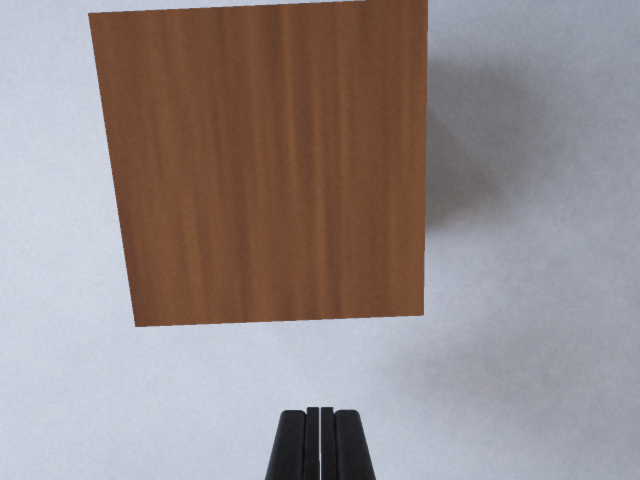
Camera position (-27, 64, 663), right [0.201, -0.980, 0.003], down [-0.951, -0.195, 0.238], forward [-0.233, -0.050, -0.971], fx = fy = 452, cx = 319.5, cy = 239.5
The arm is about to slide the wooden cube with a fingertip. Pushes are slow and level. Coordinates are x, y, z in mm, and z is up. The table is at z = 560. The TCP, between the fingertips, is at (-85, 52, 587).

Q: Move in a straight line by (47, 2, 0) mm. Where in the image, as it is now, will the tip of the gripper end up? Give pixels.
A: (362, 206)

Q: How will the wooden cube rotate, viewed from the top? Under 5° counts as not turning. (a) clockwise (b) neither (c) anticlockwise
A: c

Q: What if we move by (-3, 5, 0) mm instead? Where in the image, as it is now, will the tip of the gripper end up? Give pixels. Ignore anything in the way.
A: (291, 454)
